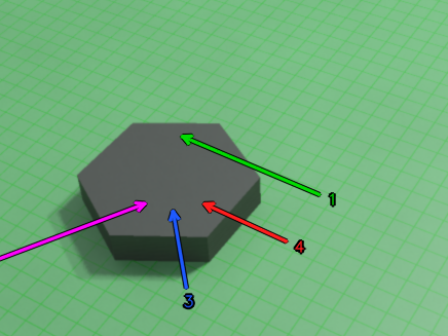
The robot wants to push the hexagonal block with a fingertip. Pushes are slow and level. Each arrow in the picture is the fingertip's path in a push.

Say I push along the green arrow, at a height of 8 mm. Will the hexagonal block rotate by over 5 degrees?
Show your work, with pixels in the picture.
The push goes from (319, 194) to (182, 136).
In the picture, it goes mostly left.
The center of mass is at (169, 188).
The push's line passes above the center of mass.
Pushing left, above the center of mass, turns it counterclockwise.
Answer: Yes.
